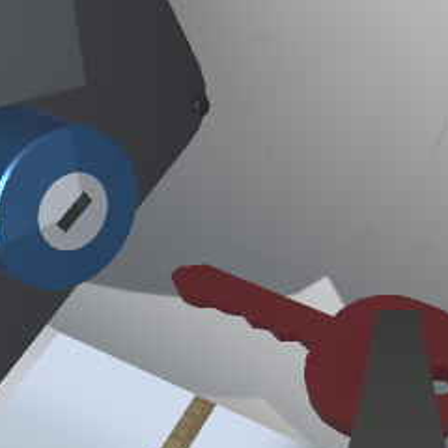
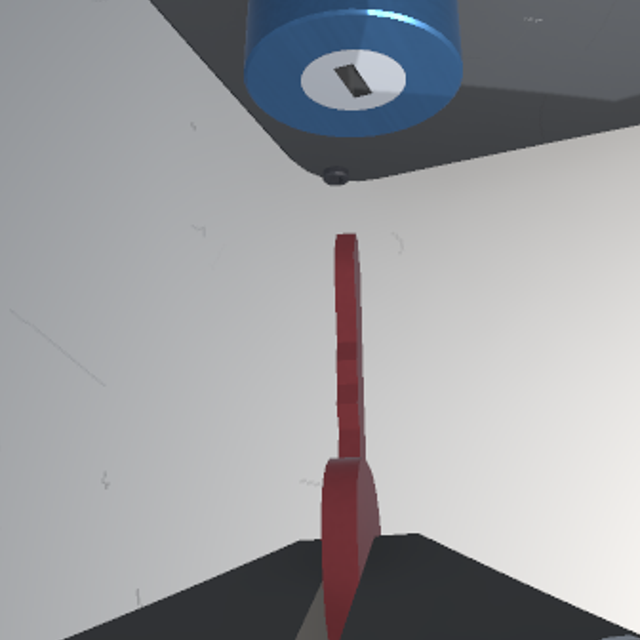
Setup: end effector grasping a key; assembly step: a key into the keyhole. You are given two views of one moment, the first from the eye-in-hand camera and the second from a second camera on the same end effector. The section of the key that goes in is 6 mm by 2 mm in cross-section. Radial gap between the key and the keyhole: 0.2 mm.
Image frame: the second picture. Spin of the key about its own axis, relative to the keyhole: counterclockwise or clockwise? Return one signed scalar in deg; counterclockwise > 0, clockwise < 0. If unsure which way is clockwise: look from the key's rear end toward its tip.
-15
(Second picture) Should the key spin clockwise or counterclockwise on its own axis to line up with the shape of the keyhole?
counterclockwise
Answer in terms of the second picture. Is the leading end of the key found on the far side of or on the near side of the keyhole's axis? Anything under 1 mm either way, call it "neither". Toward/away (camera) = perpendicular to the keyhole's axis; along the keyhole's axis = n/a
near side
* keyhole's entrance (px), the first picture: [74, 212]
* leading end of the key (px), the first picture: [176, 275]
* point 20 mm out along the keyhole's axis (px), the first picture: [181, 256]
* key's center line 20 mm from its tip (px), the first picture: [300, 328]
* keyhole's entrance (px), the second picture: [353, 81]
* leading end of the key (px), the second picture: [347, 237]
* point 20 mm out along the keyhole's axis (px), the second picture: [356, 238]
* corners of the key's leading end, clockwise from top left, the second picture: [336, 234], [355, 232], [357, 240], [338, 241]
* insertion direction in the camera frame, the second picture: [-0.08, -0.90, 0.42]
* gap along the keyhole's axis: 21.3 mm
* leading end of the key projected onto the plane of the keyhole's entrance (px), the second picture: [344, 66]
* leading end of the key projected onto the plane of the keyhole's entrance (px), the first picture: [61, 226]
